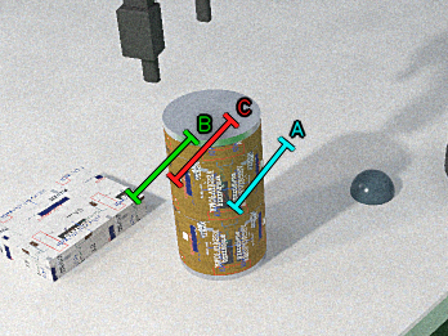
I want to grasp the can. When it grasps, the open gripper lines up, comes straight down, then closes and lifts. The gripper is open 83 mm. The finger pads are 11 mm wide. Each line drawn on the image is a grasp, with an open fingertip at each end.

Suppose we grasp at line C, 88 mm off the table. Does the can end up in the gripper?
Yes
